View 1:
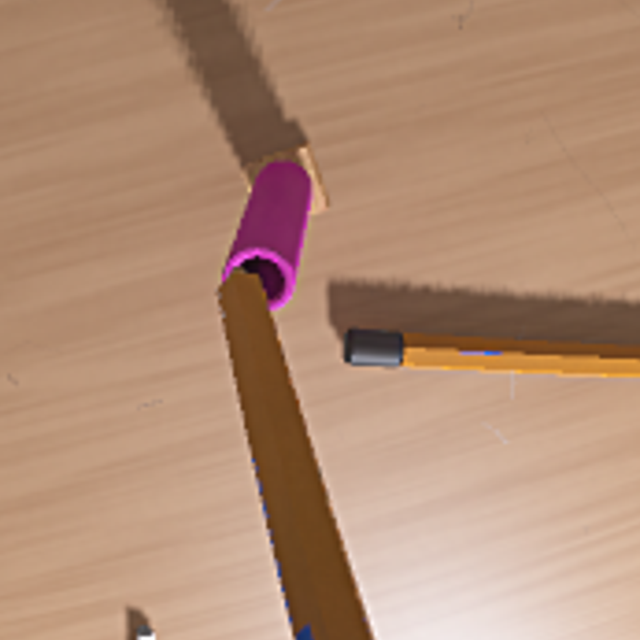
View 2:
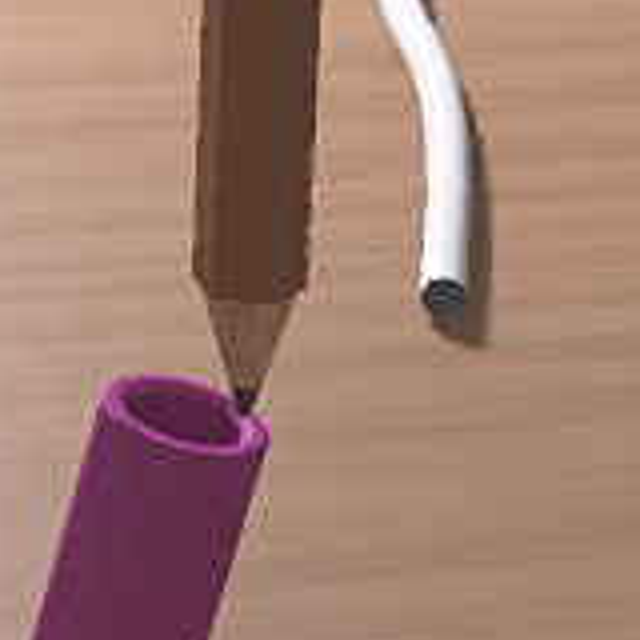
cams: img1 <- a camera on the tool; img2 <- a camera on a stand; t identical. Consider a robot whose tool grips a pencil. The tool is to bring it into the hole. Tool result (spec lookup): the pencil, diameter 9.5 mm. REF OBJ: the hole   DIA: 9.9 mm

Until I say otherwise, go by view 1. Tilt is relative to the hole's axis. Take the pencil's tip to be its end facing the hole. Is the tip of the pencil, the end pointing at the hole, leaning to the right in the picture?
No

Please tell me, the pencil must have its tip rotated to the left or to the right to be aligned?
To the right.

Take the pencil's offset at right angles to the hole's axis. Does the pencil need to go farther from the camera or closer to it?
Farther from the camera, by 2.3 mm.

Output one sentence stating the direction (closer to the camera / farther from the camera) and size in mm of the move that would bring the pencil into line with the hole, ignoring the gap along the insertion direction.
Move it 2.3 mm farther from the camera.

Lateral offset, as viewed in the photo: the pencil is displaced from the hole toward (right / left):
Left
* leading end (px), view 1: (235, 268)
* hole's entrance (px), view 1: (258, 280)
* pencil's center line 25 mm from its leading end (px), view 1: (249, 326)
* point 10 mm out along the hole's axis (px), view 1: (252, 302)
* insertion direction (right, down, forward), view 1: [0.00, -0.35, 0.94]
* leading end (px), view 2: (244, 414)
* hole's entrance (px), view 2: (186, 413)
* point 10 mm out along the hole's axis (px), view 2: (218, 304)
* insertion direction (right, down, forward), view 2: [-0.26, 0.91, 0.33]
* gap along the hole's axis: 2.7 mm
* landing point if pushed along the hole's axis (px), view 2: (235, 444)
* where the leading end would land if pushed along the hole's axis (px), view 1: (237, 262)

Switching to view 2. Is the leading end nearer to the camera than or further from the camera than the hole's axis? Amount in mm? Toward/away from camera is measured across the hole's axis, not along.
3.1 mm nearer
